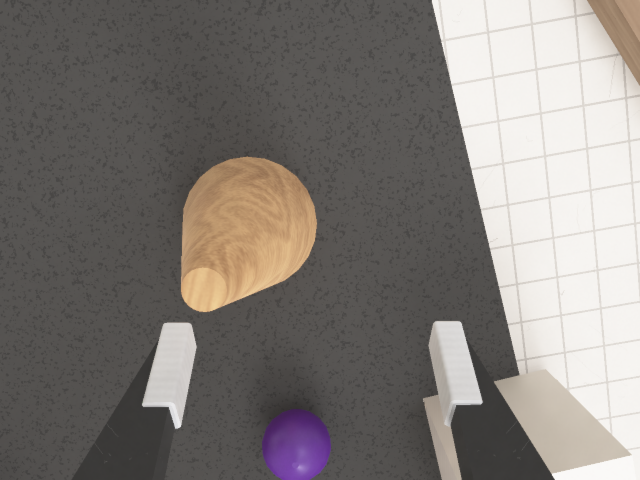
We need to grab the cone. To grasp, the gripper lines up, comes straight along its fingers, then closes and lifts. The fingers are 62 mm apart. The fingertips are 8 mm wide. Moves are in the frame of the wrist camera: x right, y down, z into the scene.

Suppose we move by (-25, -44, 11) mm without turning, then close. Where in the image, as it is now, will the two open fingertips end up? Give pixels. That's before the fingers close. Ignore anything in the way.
(114, 170) and (334, 169)

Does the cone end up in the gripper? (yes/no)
no
